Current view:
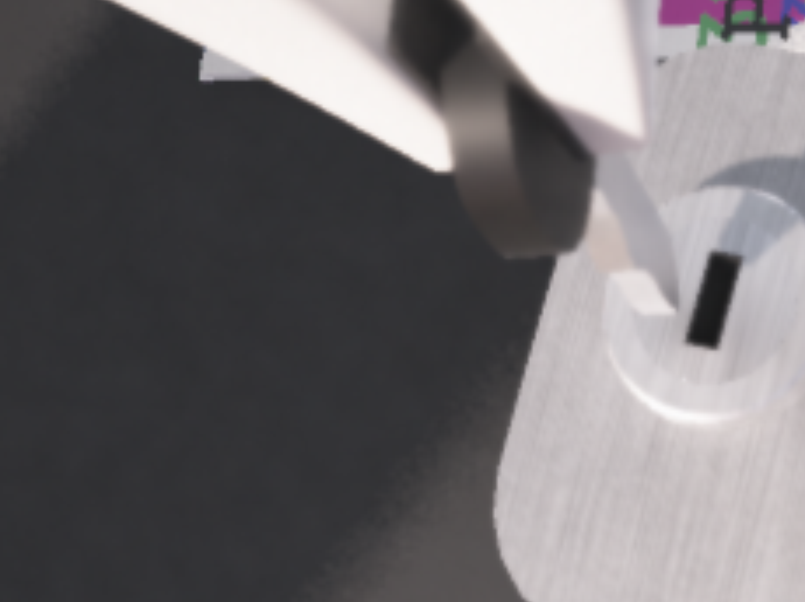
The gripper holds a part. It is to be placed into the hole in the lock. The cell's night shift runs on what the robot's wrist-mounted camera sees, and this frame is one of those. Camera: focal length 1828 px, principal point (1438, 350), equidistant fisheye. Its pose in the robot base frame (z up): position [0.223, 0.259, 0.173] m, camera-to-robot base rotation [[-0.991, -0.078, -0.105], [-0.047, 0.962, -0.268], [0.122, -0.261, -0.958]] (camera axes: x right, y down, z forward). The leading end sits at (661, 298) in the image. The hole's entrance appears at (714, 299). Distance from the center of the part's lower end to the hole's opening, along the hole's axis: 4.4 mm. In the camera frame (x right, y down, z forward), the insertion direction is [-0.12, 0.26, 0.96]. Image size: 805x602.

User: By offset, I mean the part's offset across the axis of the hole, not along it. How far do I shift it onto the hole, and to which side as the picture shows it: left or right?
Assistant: 2.9 mm to the right
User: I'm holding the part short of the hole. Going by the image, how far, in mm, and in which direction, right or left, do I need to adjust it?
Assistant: 2.9 mm, right
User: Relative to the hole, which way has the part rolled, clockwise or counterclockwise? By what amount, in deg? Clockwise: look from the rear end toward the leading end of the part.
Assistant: 15.9° counterclockwise
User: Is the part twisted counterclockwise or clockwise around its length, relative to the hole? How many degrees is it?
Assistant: 15.9° counterclockwise
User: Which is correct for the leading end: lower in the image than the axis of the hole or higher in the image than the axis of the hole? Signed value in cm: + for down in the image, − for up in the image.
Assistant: 0.13
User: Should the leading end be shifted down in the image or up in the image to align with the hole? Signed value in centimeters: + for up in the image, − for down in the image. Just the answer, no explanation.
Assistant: 0.13
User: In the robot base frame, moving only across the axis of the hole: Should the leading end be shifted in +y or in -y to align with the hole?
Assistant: -y
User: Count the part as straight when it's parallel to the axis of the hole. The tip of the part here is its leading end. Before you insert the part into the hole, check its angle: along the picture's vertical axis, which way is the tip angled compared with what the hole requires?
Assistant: Down
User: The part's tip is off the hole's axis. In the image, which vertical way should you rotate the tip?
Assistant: Up
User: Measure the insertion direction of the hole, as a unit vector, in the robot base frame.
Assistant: [0.00, 0.00, -1.00]
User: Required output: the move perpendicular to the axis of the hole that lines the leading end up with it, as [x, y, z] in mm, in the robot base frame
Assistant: [-2.8, -1.5, 0.0]
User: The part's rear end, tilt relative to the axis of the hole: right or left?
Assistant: right
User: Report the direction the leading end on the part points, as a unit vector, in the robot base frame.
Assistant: [0.04, 0.07, -1.00]
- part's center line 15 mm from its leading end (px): (612, 220)
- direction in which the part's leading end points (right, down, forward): [-0.16, 0.33, 0.93]
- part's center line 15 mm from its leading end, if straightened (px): (601, 235)
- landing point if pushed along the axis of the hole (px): (677, 315)
